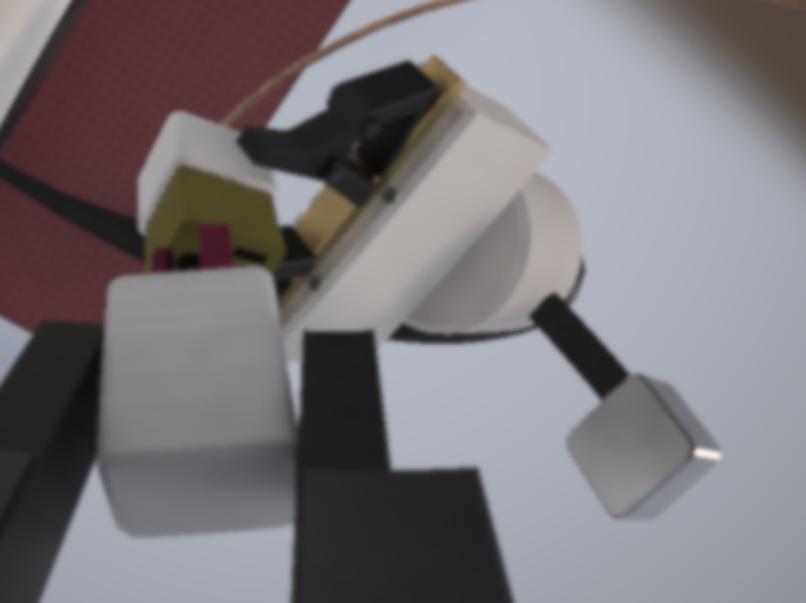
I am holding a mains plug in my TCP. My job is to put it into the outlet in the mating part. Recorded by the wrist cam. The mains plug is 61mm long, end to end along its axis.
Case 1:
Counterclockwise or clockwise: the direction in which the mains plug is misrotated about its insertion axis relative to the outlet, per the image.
counterclockwise

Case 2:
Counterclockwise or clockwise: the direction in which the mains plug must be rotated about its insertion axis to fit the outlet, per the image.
clockwise

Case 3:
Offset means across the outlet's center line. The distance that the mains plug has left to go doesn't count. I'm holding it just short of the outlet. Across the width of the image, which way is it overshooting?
To the left.

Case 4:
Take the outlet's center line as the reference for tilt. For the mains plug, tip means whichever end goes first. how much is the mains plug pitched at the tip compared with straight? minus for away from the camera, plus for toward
-2°

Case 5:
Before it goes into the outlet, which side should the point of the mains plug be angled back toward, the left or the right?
It should be angled back toward the left.

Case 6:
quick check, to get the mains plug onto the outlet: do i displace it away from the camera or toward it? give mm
away from the camera, 6 mm

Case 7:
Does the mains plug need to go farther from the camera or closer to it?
Farther from the camera, by 6 mm.
